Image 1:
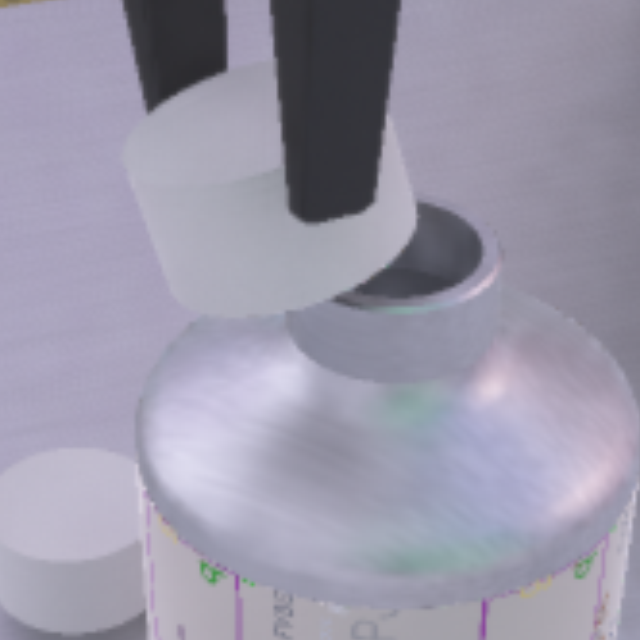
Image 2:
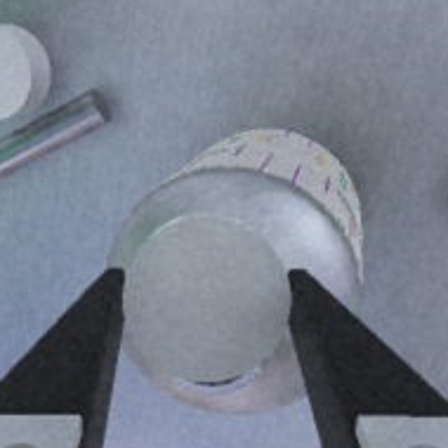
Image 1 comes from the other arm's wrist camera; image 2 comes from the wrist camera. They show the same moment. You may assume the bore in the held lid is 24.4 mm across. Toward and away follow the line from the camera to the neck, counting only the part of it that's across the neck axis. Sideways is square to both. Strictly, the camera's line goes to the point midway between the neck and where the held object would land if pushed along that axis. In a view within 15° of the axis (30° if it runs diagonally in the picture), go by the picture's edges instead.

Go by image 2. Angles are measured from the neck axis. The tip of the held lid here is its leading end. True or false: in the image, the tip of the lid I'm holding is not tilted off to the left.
False
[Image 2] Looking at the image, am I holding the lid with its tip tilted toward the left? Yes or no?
Yes
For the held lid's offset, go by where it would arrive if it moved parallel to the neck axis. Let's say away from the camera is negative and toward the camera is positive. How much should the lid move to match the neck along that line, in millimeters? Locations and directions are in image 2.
-11.5 mm
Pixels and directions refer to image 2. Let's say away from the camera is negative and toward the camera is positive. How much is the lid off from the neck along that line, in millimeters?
+11.5 mm
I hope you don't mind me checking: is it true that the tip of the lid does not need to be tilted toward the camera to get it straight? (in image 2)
No
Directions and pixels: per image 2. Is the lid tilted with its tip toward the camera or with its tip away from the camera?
It's tilted 16° with its tip away from the camera.
